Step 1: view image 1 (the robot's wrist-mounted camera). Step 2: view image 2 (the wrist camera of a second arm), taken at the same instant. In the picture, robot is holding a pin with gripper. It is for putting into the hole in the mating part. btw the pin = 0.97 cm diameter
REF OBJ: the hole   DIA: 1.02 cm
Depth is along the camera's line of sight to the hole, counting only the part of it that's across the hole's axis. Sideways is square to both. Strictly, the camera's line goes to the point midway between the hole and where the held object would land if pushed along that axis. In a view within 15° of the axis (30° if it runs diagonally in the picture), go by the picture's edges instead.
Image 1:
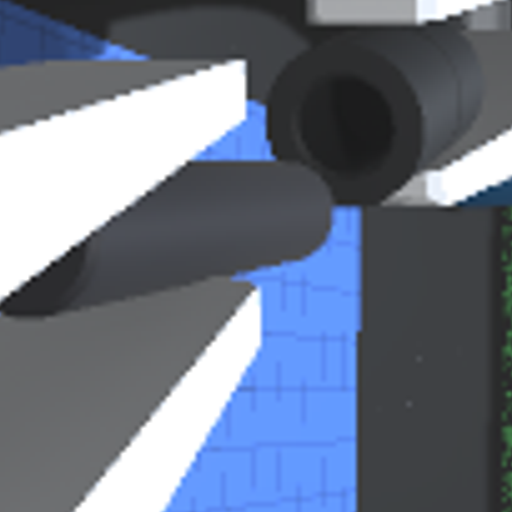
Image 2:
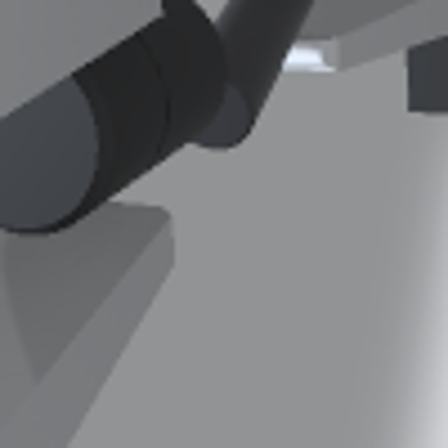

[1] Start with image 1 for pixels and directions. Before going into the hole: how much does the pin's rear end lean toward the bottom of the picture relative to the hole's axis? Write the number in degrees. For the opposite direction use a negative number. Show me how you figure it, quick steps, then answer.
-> Tip at (288, 211)
30 mm back along its center line: (174, 223)
If it were straight, that would be at (147, 312)
The difference has a component of 88.8 px toward the top of the picture
At about 12.42 px/mm, that's 88.8 / 12.42 = 7.1 mm
Its rear end leans asin(7.1 / 30) = 14° that way, so its tip points toward the bottom of the picture
So: -14

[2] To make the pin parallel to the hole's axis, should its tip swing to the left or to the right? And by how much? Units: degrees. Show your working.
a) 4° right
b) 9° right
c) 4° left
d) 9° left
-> Tip at (288, 211)
30 mm back along its center line: (174, 223)
If it were straight, that would be at (147, 312)
The difference has a component of 23.0 px to the right
At about 11.65 px/mm, that's 23.0 / 11.65 = 2.0 mm
Its rear end leans asin(2.0 / 30) = 4° that way, so its tip points to the left
So: a

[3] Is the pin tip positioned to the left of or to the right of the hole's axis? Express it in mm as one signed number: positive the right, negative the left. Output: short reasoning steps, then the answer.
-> Tip at (288, 211), hole at (342, 126)
Gap along the axis ≈ 8.7 mm
Pushed straight in, it lands at (318, 189)
Its miss has a component of 24.0 px to the left
Scale that way ≈ 9.15 px/mm
Offset = 24.0 / 9.15 = 2.6 mm
So: -2.6

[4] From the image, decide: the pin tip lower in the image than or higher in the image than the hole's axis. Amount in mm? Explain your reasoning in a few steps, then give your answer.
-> Tip at (288, 211), hole at (342, 126)
Gap along the axis ≈ 8.7 mm
Pushed straight in, it lands at (318, 189)
Its miss has a component of 65.7 px toward the bottom of the picture
Scale that way ≈ 9.43 px/mm
Offset = 65.7 / 9.43 = 7.0 mm
So: 7.0 mm lower
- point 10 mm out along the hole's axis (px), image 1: (308, 147)
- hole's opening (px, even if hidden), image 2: (146, 66)
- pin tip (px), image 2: (209, 112)
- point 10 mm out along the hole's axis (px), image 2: (184, 46)
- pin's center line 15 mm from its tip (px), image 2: (243, 52)
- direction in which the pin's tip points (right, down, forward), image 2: [-0.31, 0.35, -0.88]
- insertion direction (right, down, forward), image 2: [-0.41, 0.12, -0.91]
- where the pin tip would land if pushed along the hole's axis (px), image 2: (178, 133)
